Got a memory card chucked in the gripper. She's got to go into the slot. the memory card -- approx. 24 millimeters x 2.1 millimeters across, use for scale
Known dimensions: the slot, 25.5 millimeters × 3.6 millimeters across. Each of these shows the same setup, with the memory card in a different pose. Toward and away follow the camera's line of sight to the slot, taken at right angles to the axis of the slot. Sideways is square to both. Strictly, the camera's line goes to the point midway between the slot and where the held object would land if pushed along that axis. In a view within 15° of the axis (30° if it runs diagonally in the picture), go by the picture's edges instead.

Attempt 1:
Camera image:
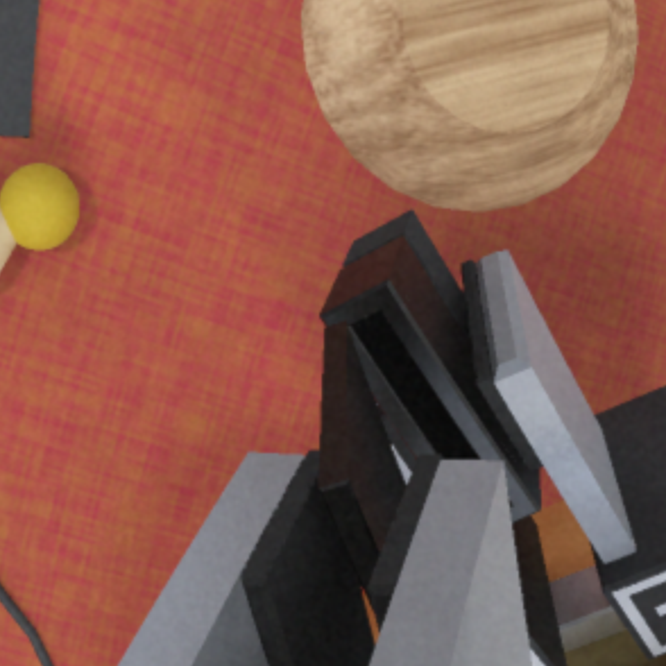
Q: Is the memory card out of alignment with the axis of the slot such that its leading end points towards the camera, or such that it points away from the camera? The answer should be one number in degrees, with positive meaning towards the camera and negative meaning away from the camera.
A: -6
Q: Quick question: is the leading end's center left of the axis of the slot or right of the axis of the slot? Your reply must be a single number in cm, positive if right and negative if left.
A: -0.5

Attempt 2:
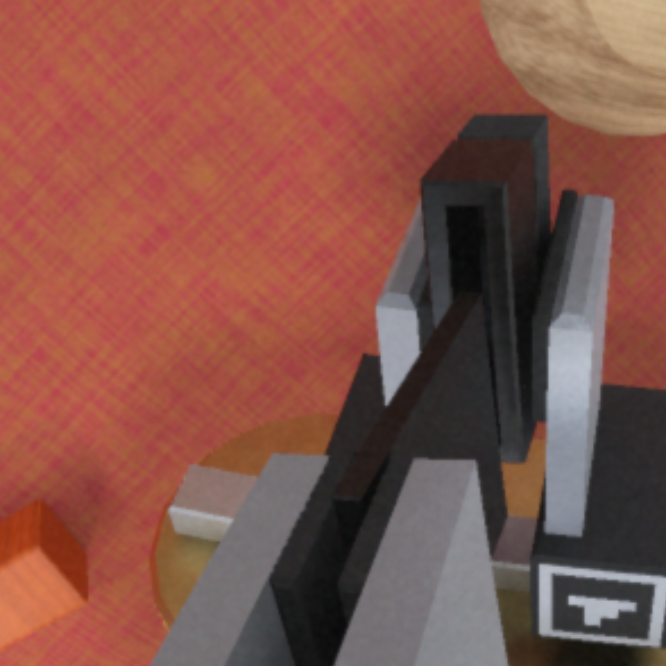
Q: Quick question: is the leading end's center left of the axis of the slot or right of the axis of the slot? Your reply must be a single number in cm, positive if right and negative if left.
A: 0.4

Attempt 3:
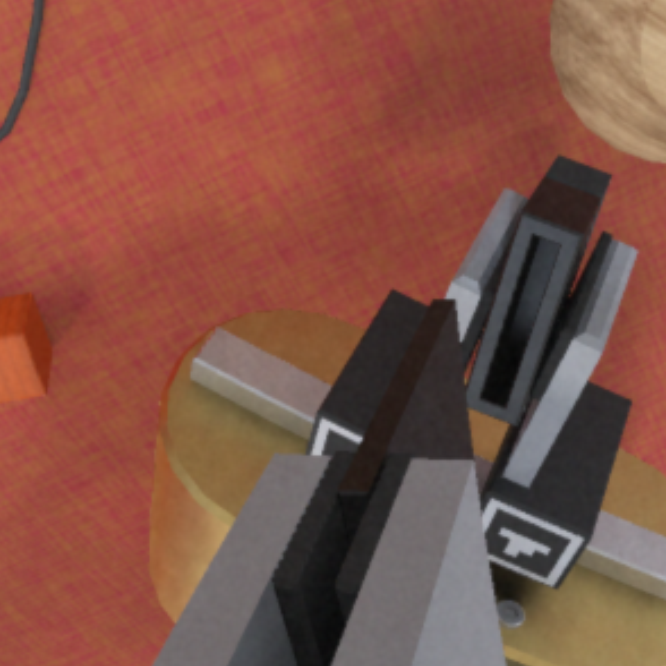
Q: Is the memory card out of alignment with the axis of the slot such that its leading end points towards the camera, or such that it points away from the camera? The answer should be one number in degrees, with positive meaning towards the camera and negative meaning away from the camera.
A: -5

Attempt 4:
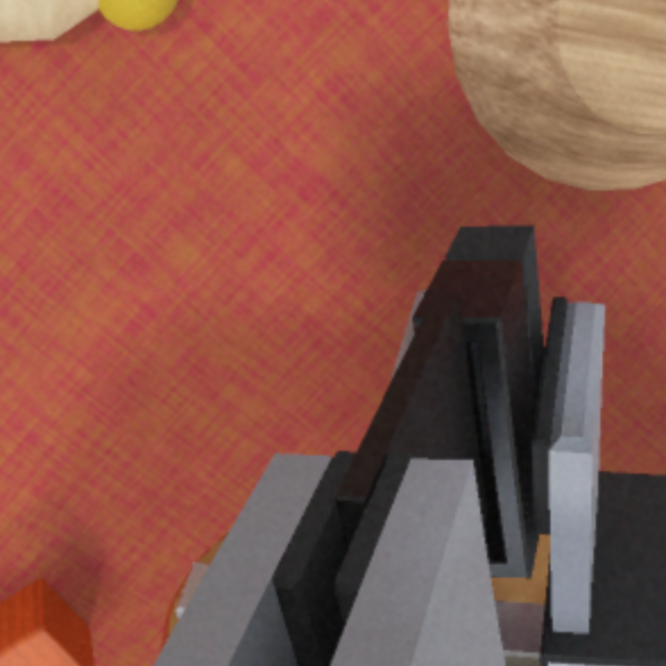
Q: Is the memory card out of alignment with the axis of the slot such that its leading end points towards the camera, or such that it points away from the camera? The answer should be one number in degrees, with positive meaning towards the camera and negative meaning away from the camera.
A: 0
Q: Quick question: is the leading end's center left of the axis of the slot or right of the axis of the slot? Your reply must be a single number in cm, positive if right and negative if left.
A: -0.3

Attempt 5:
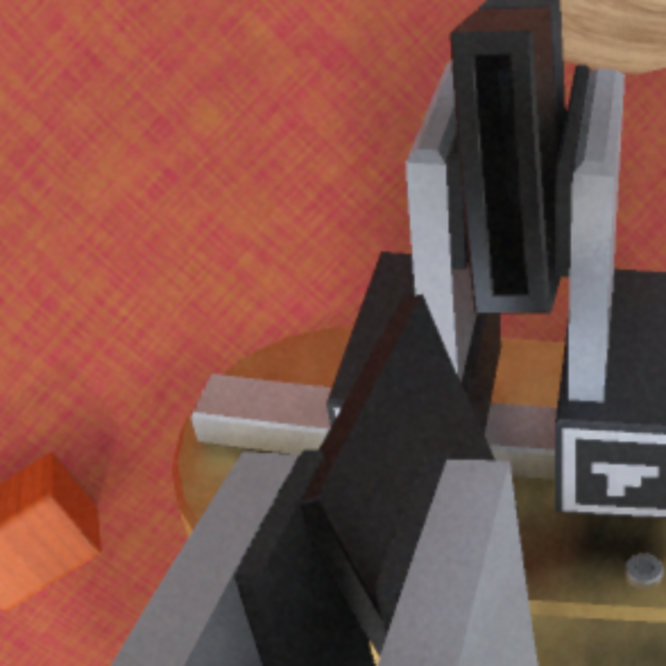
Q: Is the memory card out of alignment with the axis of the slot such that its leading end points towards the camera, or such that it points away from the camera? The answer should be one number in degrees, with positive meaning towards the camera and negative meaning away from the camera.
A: 0

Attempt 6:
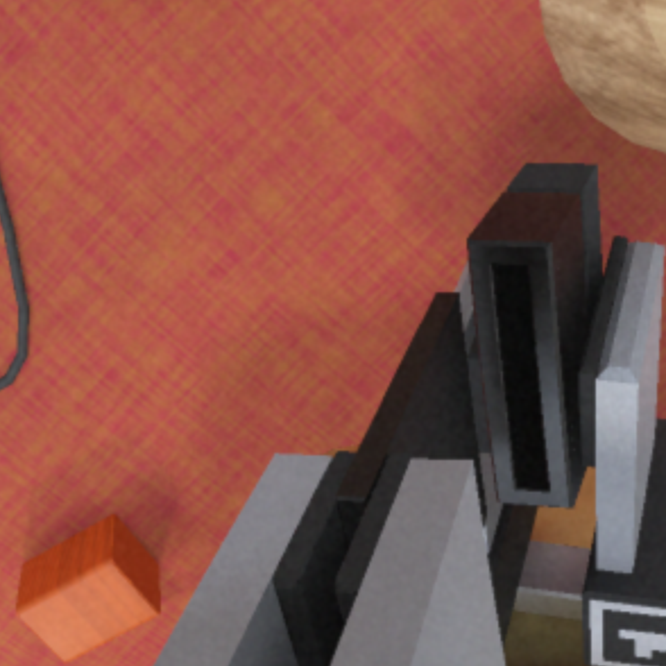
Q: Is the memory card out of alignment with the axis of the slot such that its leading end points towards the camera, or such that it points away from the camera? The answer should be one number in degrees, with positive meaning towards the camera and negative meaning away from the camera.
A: -3
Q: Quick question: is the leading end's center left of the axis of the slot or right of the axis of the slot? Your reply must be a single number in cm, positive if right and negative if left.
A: -0.4

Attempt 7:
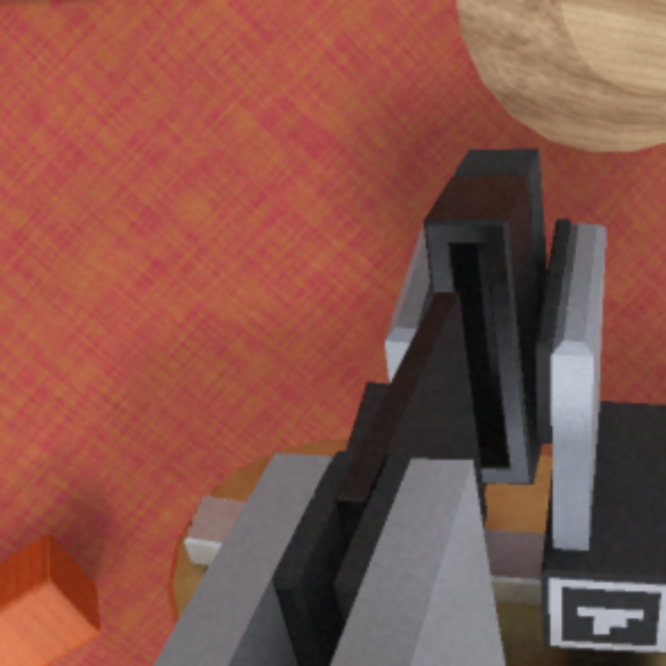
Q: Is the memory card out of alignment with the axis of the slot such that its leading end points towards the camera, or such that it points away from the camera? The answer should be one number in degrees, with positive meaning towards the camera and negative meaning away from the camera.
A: 0
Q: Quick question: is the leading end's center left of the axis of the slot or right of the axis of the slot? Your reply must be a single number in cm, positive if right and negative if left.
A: 0.0

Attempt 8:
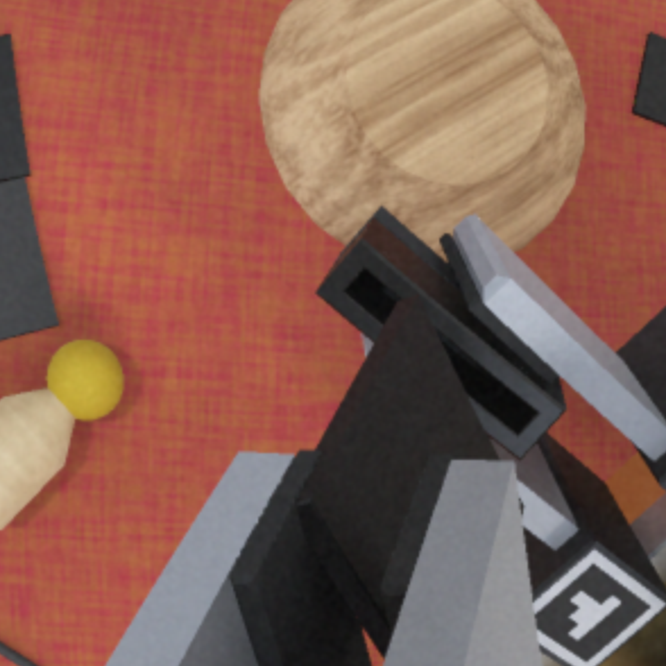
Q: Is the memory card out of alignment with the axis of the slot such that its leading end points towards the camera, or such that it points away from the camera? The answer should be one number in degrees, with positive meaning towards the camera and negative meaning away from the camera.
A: 12
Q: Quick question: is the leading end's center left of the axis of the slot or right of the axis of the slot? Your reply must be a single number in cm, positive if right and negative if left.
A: 0.3
